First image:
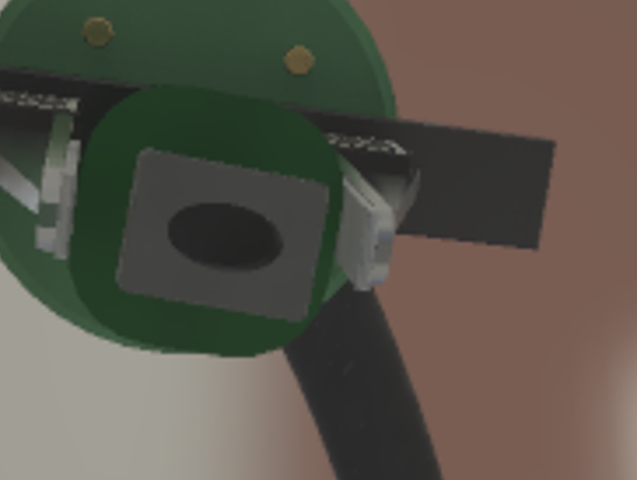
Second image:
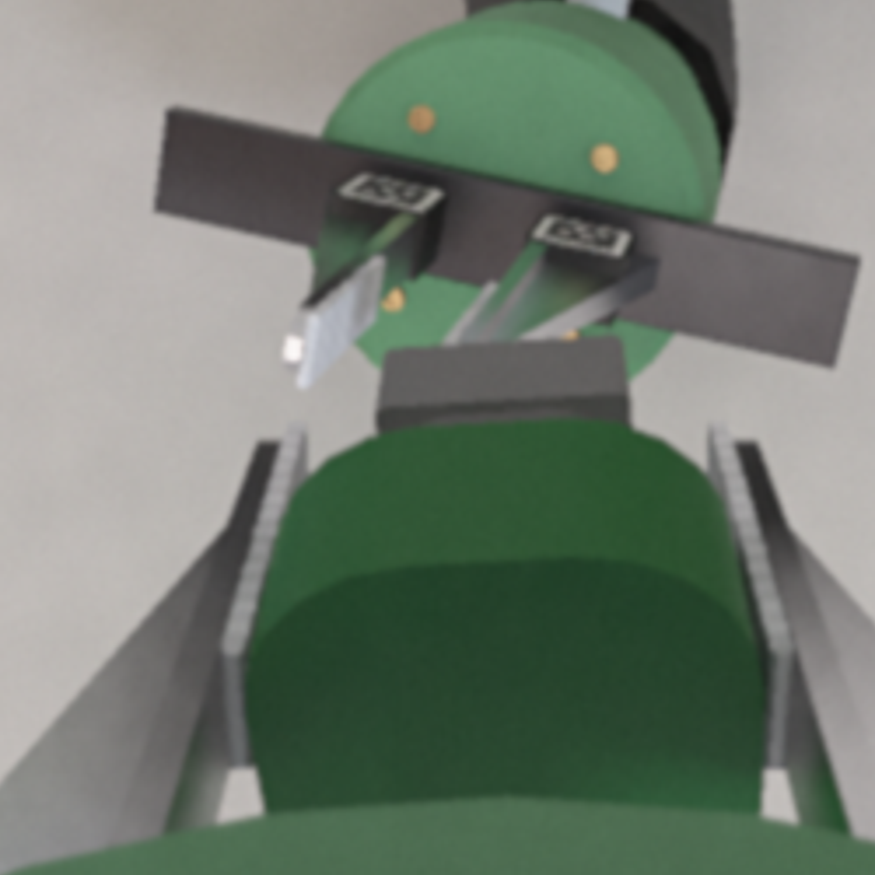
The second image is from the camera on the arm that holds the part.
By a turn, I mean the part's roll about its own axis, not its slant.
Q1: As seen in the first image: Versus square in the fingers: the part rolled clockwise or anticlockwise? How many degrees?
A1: 4° clockwise
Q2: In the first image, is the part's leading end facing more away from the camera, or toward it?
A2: Toward
